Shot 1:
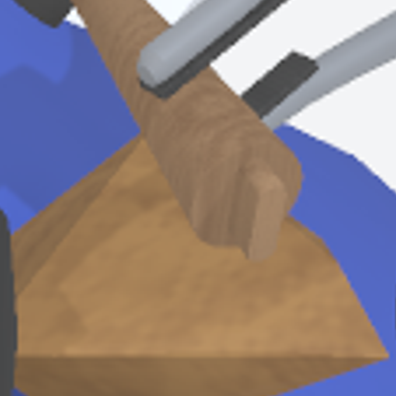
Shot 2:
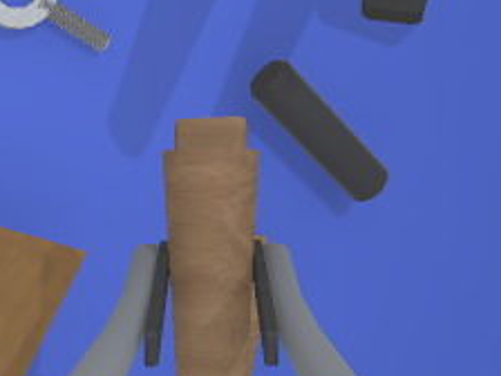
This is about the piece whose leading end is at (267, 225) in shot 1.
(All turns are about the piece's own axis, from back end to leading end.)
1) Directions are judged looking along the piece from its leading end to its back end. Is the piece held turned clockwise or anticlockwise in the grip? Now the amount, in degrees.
clockwise, 18 degrees

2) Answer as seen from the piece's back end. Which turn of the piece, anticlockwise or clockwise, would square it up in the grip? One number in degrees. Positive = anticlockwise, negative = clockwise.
-18

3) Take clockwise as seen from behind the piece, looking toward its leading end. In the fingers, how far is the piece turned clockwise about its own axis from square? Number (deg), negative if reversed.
-18

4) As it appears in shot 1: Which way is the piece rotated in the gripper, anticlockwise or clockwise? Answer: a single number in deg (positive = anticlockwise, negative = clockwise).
-18
